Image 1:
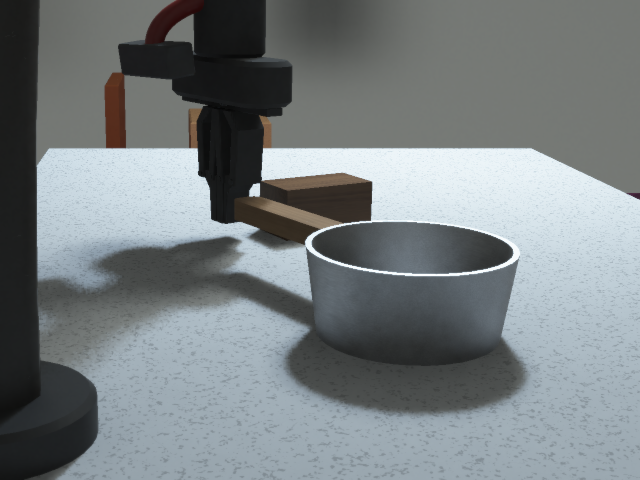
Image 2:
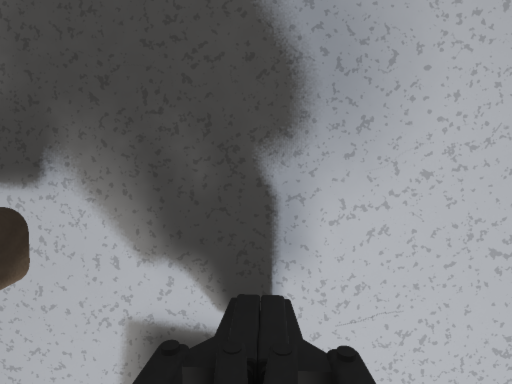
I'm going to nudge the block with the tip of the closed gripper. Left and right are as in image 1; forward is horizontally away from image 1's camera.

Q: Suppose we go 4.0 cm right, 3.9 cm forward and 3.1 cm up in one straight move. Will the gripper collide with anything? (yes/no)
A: yes
